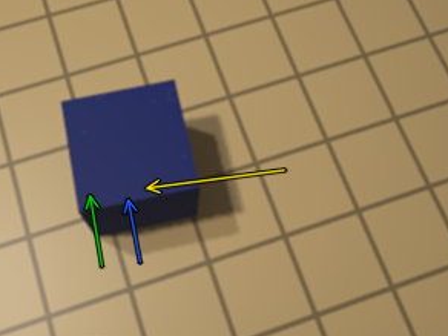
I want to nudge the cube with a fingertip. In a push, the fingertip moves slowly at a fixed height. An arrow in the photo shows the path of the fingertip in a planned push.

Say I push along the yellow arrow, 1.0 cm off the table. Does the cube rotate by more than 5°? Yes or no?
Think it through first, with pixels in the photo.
The push goes from (284, 170) to (147, 188).
In the photo, it goes mostly left.
The center of mass is at (133, 162). Projected to the push's height, it's at (136, 172).
The push's line passes below the center of mass.
Pushing left, below the center of mass, turns it clockwise.
Answer: Yes
